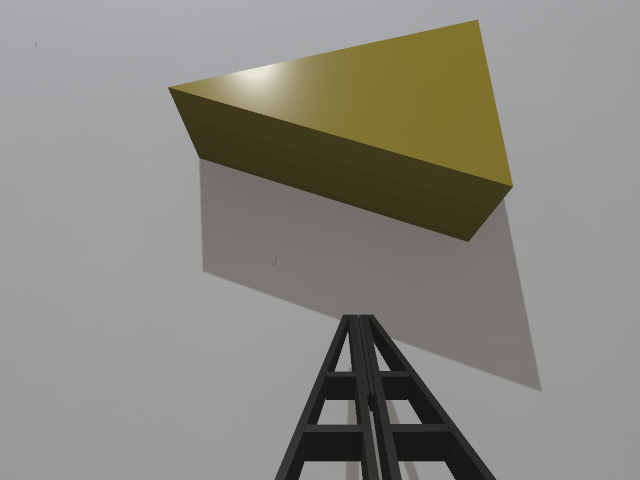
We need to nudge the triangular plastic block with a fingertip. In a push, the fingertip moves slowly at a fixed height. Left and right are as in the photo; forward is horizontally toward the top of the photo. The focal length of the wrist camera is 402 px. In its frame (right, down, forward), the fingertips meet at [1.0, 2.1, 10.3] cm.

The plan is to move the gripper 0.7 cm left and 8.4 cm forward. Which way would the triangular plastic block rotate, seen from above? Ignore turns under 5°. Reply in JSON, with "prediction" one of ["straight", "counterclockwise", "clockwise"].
{"prediction": "clockwise"}

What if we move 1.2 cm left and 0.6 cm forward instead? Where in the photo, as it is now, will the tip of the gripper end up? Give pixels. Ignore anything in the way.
[311, 299]
